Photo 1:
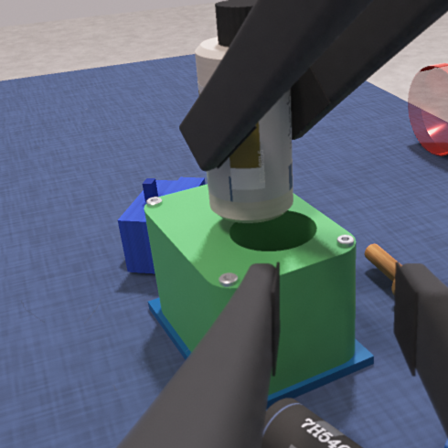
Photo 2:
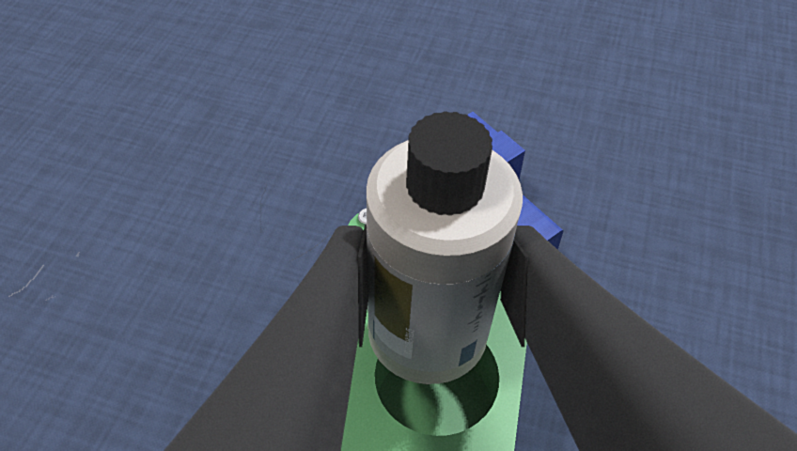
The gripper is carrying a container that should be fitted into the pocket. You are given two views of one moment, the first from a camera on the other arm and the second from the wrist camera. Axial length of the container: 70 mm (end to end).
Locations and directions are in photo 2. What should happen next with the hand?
Shift the container 3.3 mm right and 8.1 mm closer to the camera. Then guide it straight in.
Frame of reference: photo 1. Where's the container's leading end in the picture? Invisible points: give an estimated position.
[252, 207]
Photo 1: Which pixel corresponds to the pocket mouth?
[273, 229]
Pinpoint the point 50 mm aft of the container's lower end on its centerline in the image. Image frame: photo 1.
[243, 68]
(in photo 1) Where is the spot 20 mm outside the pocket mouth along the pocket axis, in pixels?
[269, 178]
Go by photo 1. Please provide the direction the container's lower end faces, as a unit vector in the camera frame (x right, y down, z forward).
[0.02, 0.87, 0.49]
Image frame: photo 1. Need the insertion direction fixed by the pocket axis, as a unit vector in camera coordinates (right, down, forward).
[0.03, 0.86, 0.52]
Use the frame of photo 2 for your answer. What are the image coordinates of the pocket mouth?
[436, 375]
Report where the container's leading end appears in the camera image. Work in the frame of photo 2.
[427, 332]
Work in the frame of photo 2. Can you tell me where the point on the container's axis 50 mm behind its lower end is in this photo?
[442, 210]
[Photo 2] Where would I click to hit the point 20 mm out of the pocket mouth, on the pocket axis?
[440, 337]
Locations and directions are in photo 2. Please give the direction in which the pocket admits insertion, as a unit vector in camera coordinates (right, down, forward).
[0.00, 0.60, 0.80]
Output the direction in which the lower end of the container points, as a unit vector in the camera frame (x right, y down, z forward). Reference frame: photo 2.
[-0.03, 0.60, 0.80]
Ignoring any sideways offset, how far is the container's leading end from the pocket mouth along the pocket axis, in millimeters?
7.1 mm
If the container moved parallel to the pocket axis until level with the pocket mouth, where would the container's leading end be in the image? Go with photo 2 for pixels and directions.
[426, 345]
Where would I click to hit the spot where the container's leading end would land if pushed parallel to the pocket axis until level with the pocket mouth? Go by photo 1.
[253, 224]
